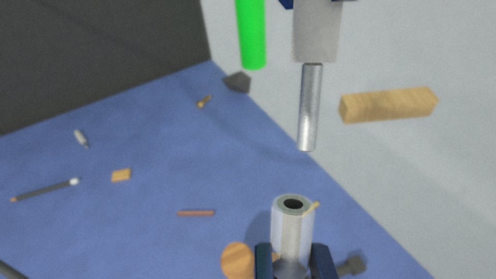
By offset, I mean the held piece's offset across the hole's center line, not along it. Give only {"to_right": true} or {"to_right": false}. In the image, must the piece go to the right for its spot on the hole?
{"to_right": false}

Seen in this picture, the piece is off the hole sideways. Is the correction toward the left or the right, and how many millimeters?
Toward the left, 1.8 mm

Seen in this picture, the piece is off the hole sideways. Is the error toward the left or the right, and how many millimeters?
Toward the right, 1.8 mm

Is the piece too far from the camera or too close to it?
Too close to the camera, by 1.4 mm.
